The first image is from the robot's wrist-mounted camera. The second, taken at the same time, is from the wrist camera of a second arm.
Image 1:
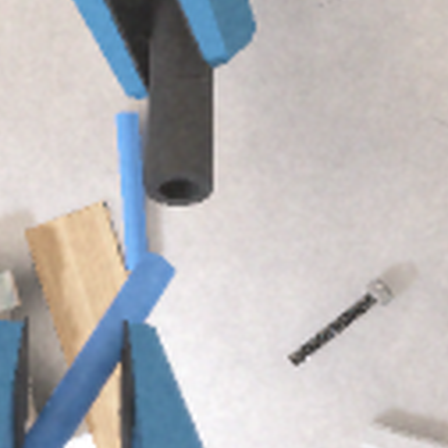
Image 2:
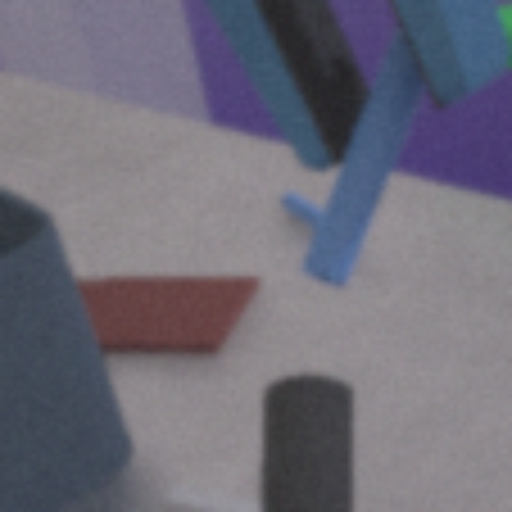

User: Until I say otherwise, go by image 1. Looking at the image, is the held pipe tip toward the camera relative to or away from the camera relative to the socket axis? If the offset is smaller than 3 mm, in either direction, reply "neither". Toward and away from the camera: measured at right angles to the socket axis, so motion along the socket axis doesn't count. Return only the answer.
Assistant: neither
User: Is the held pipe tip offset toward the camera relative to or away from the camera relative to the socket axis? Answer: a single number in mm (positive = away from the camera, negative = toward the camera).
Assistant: -2.0
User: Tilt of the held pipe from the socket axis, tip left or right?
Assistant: Right
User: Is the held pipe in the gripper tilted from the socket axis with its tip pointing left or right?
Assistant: Right
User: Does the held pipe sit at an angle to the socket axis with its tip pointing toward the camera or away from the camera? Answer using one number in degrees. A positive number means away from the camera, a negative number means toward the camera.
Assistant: +4
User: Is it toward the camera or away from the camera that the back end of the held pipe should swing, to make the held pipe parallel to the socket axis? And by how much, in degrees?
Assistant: Away, 4 degrees
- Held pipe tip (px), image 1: [159, 264]
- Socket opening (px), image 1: [179, 189]
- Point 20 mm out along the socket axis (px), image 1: [177, 292]
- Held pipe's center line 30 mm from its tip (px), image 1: [67, 407]
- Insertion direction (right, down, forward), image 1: [0.06, -0.95, 0.32]
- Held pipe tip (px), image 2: [323, 277]
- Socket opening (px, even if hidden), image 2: [309, 394]
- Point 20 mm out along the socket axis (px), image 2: [312, 263]
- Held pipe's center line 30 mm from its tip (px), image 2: [408, 64]
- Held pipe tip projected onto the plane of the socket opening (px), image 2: [321, 383]
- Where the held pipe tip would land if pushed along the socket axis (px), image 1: [161, 184]
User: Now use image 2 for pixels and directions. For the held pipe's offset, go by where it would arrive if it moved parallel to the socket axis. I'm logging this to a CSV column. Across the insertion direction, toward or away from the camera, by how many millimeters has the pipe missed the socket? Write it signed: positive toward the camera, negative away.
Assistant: 3.4
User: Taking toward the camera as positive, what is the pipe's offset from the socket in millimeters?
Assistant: 3.4 mm
